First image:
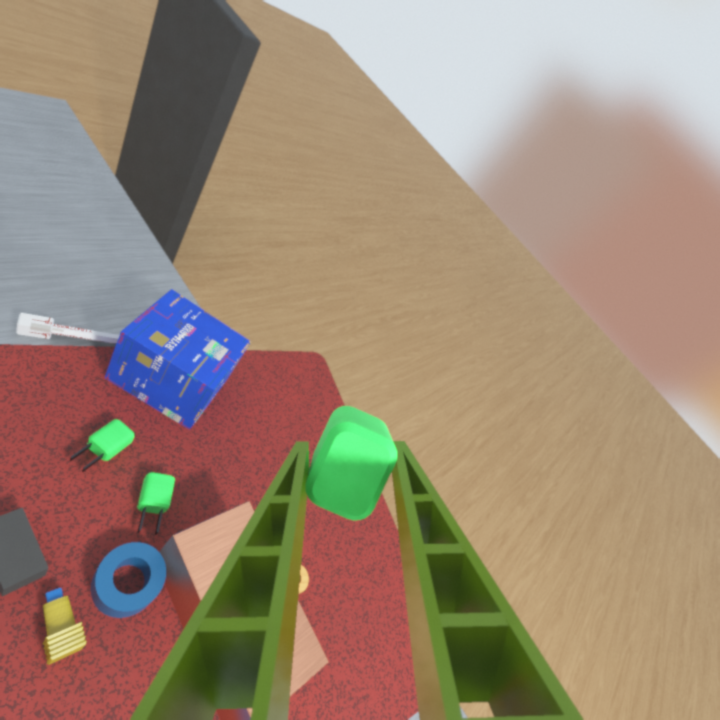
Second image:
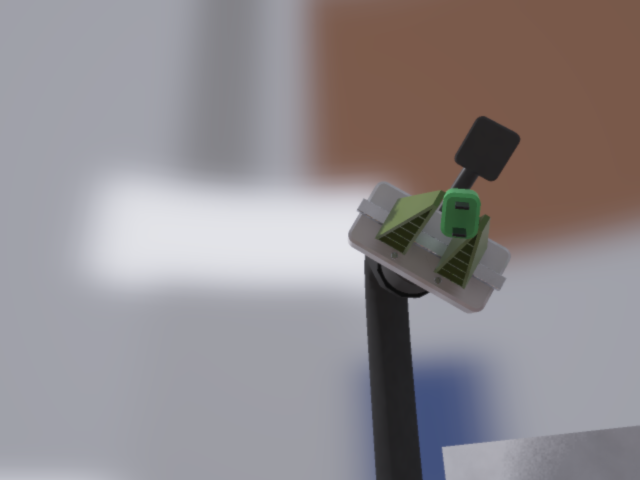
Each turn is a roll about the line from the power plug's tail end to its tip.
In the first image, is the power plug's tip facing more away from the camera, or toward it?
away
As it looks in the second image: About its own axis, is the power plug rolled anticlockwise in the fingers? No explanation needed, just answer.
yes
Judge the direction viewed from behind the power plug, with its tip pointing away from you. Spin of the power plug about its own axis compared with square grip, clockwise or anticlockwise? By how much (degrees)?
25° clockwise
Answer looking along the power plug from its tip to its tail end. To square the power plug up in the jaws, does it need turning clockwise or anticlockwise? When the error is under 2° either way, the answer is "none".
clockwise
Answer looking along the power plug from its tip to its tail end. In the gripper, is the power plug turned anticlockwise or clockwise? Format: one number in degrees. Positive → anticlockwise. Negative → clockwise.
25
